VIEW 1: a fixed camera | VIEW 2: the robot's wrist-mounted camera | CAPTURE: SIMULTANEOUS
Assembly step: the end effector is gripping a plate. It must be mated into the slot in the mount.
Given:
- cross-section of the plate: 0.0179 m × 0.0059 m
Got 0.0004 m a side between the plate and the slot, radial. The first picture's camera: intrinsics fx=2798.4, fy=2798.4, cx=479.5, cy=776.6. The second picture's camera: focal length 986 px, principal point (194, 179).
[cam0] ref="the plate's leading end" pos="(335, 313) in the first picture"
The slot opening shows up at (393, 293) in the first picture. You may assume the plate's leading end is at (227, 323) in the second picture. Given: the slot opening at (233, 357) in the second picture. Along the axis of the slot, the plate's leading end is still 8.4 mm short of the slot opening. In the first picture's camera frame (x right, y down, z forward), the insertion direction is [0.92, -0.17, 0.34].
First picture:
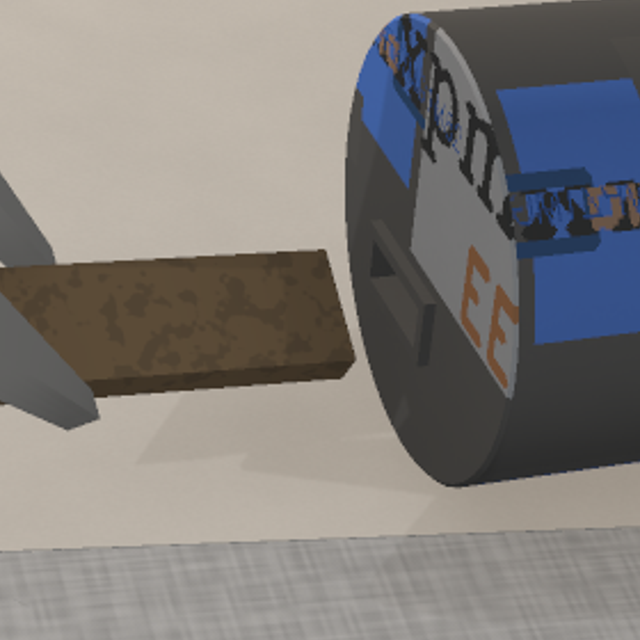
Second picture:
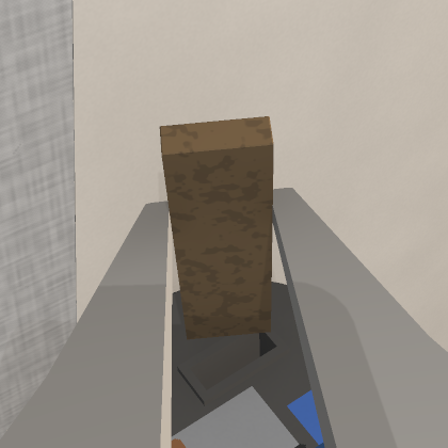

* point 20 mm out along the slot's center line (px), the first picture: (262, 308)
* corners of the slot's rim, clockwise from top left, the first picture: (373, 239), (418, 308), (413, 348), (369, 278)
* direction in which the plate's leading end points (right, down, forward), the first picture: [0.89, -0.13, 0.44]
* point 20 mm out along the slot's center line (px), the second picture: (230, 305)
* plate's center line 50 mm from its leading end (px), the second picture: (219, 190)
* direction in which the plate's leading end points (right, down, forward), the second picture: [0.06, 0.58, 0.81]
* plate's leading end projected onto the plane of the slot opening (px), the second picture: (229, 345)
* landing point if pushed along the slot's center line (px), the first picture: (389, 307)
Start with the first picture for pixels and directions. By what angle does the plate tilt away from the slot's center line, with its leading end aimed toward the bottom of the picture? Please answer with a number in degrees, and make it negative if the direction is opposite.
3
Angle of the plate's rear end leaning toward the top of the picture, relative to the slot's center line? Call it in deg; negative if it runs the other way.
3
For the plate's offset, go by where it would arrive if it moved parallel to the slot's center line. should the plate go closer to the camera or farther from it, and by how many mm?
closer to the camera, 3 mm
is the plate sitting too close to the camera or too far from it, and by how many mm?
too far from the camera, 3 mm
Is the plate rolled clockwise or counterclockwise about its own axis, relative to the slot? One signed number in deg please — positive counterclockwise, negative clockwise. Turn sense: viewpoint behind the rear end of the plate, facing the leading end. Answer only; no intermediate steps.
-30
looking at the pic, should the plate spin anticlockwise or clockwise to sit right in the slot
anticlockwise
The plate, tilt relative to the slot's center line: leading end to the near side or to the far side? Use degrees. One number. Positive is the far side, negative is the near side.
5
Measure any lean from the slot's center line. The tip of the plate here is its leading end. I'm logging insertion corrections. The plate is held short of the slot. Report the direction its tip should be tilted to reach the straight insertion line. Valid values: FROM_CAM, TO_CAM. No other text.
TO_CAM
